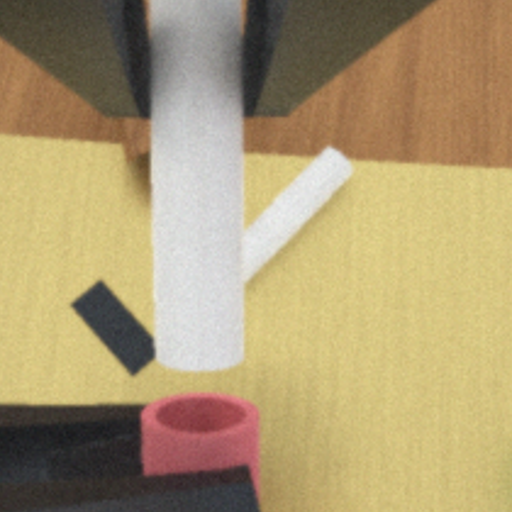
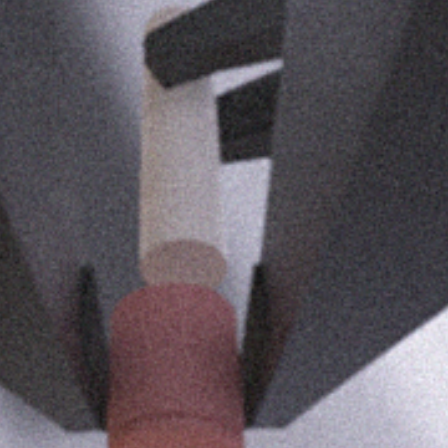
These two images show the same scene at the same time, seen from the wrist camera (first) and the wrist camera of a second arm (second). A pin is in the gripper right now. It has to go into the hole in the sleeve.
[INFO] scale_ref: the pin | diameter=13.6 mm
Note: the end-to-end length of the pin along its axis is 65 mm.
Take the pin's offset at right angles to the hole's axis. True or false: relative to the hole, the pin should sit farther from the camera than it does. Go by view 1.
True
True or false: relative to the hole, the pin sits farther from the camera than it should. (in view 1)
False
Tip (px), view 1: [200, 356]
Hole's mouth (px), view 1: [200, 414]
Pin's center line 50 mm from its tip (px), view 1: [195, 27]
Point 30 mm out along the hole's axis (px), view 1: [198, 231]
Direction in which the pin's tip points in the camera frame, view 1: [0.01, 1.00, 0.02]
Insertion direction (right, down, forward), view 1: [0.01, 1.00, 0.02]
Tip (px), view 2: [184, 268]
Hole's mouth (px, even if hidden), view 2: [174, 323]
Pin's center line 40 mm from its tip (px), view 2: [178, 107]
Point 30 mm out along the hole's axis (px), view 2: [172, 183]
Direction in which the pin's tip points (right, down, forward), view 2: [0.03, 0.84, -0.54]
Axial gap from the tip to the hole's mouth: 10.6 mm
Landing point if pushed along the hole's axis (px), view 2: [185, 322]
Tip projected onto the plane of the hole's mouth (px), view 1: [200, 418]
